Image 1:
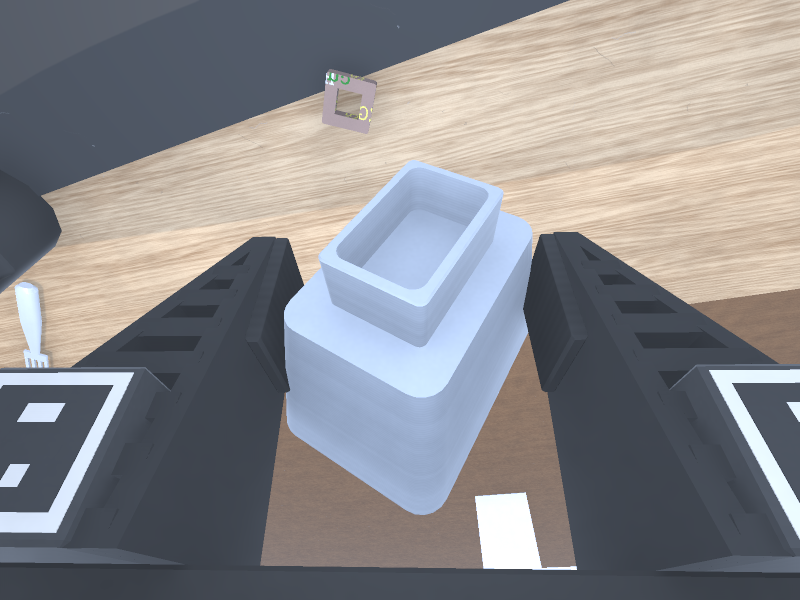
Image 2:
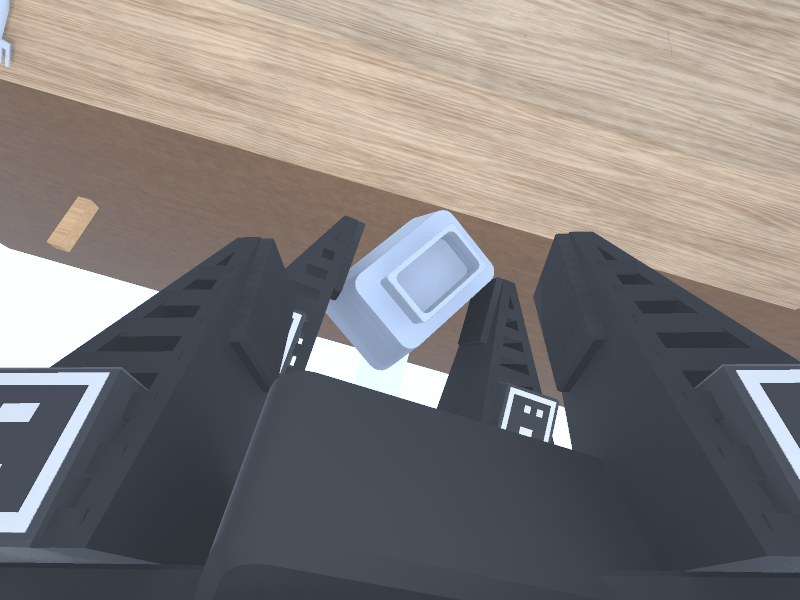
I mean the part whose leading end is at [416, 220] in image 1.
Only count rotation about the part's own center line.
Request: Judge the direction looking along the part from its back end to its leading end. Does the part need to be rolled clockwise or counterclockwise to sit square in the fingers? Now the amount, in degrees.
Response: 31° clockwise

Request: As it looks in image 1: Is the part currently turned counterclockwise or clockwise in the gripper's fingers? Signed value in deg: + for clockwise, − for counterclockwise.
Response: 31

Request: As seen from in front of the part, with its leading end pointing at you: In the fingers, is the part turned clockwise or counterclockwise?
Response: Clockwise

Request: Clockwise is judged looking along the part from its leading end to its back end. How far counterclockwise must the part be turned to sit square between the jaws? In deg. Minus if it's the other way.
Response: 31
